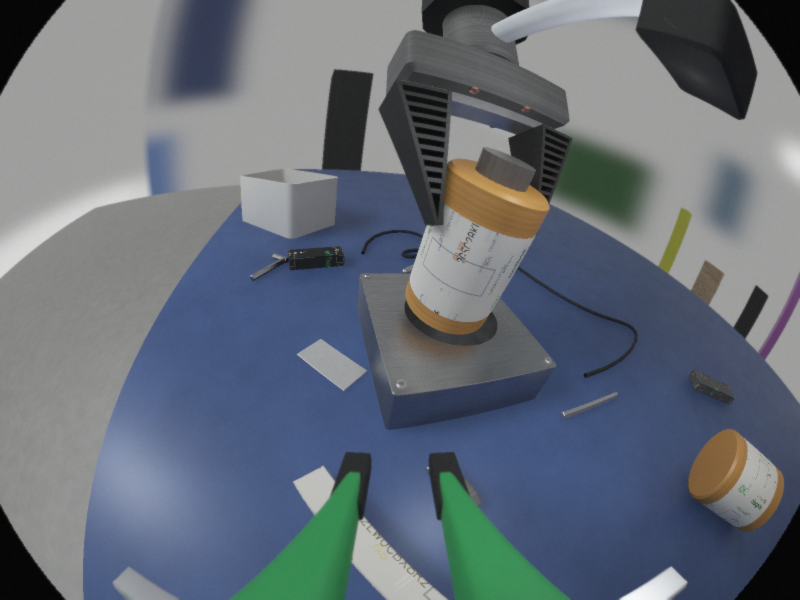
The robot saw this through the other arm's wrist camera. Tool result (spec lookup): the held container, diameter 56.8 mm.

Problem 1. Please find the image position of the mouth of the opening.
(452, 313)
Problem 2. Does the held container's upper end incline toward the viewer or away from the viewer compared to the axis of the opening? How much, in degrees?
toward, 8°
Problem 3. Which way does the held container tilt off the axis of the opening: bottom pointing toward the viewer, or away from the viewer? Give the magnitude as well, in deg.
away, 8°
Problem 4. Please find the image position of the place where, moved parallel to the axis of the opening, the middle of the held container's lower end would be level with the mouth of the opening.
(443, 311)
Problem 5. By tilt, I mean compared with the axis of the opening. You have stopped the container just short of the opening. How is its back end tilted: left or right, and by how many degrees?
Right, 8°
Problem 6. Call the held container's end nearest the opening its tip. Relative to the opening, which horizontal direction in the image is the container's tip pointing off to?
Left
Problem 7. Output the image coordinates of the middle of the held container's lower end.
(445, 303)
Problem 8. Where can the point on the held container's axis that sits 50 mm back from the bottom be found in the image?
(474, 241)
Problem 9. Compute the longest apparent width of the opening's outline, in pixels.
96 px
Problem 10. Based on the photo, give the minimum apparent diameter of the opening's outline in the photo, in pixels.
53 px
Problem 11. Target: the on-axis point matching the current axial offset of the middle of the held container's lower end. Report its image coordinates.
(454, 305)
